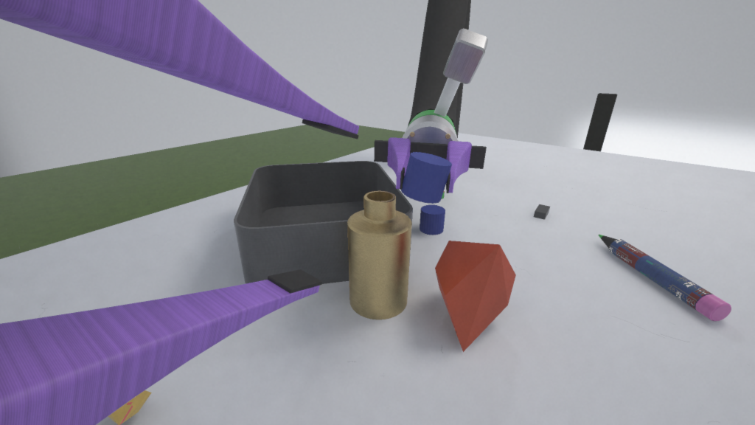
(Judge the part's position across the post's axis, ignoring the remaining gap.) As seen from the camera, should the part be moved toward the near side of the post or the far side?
far
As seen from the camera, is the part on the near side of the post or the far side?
near
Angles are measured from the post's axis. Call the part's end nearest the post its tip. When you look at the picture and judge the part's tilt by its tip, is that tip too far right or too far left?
The tip is too far left.
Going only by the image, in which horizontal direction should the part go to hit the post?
Leftward
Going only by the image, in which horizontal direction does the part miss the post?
Rightward
